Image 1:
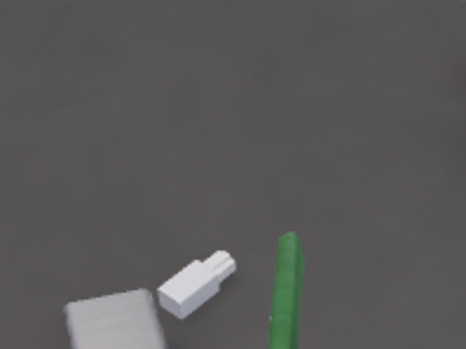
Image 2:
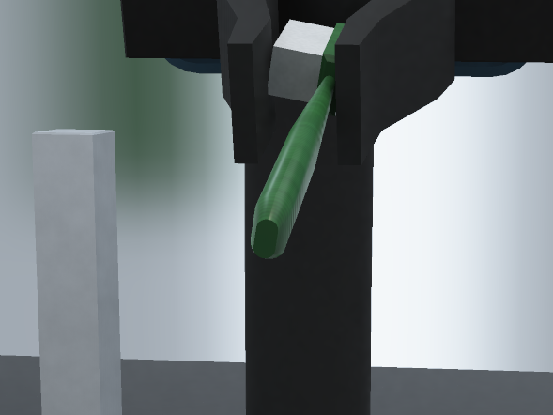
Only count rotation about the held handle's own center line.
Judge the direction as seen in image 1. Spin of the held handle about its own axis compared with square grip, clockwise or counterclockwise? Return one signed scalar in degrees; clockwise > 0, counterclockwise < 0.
-11

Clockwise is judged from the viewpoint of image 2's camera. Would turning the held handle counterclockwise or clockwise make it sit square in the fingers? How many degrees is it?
Counterclockwise, 11 degrees

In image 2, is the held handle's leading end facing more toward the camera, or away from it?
Toward
